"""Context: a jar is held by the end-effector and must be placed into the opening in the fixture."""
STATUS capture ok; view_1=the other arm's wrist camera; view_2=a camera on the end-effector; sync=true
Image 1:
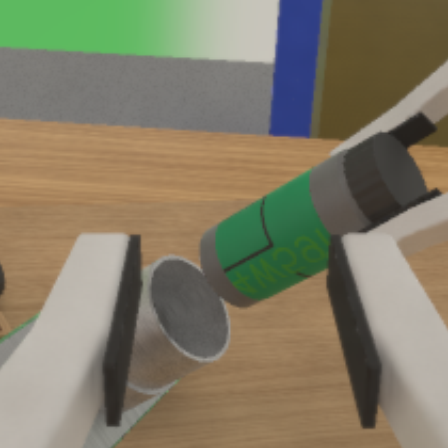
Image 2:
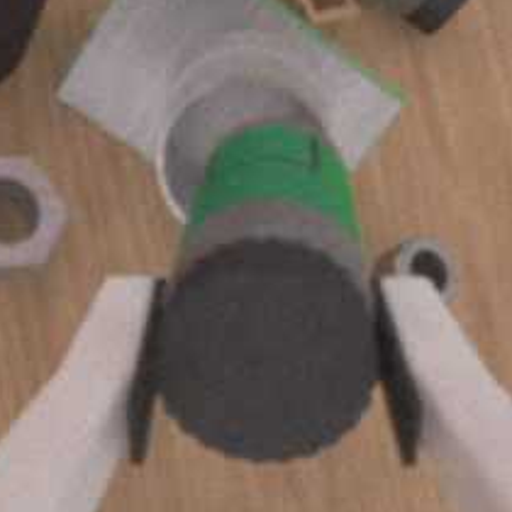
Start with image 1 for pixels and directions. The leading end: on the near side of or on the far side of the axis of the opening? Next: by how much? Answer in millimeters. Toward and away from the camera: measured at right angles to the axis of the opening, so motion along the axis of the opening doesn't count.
Far side, 4 mm
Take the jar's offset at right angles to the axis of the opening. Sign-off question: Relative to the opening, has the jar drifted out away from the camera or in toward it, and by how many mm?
Out away from the camera, 4 mm
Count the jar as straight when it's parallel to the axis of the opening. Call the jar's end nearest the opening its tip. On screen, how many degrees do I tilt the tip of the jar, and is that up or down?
1.8°, down
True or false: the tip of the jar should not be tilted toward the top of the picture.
True
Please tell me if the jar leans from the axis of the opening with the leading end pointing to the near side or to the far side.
Far side
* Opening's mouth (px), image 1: (190, 307)
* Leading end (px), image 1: (227, 269)
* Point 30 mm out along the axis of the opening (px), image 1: (245, 275)
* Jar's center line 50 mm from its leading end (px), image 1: (328, 214)
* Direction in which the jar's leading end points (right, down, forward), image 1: [-0.70, 0.41, 0.58]
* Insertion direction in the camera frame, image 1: [-0.71, 0.45, 0.55]
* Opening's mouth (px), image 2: (246, 165)
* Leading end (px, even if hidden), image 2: (274, 186)
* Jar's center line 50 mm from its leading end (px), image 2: (269, 279)
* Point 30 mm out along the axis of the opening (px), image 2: (246, 206)
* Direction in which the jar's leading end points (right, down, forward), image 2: [0.06, -0.43, 0.90]
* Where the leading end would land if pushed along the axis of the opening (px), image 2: (272, 158)
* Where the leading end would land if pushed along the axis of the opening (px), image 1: (188, 291)
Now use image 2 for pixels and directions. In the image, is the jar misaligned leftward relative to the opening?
No
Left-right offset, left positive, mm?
-7 mm
